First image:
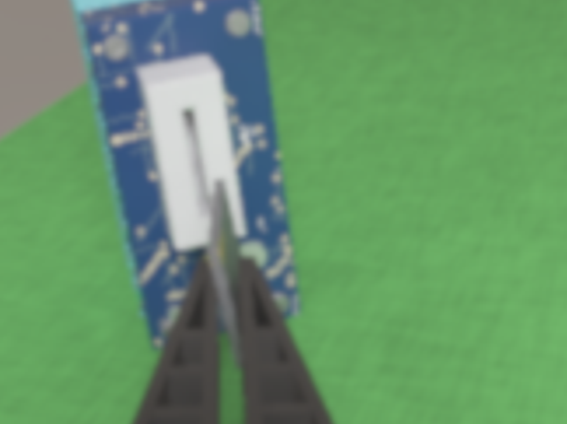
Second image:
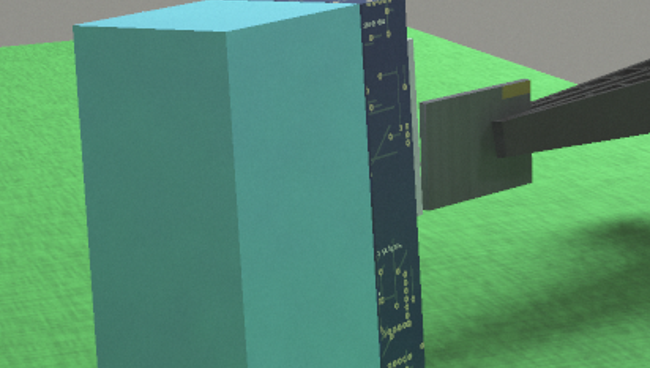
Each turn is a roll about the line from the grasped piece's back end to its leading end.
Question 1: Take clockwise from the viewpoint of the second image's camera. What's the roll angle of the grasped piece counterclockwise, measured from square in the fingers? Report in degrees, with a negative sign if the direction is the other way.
-11
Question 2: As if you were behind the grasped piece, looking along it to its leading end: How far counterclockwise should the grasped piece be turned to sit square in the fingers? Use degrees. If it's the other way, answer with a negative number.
-11
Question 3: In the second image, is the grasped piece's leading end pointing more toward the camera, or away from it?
toward
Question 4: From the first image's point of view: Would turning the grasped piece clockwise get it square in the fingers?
yes
